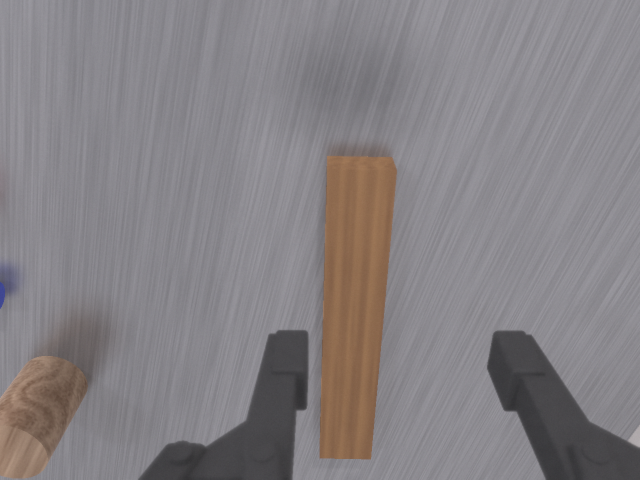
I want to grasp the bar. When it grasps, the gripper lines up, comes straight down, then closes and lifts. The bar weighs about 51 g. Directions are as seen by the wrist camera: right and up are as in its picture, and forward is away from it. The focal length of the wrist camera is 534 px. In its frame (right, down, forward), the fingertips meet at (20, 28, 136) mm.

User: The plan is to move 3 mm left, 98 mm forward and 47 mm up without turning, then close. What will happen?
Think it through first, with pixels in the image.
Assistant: Open fingertips: (306, 195) and (411, 195)
Their height above the table: 11 mm
Way in: clear.
The fingers overlap it by 6 mm from their tips.
Width at the pads: 28 mm
Once gripped, the pads press on it head-on.
Weight: about 51 g
Center of mass: (351, 325), 72 mm horizontally from the middle of where it's gripped
The pads can hold that.
Answer: It's held firmly, and lifts cleanly.
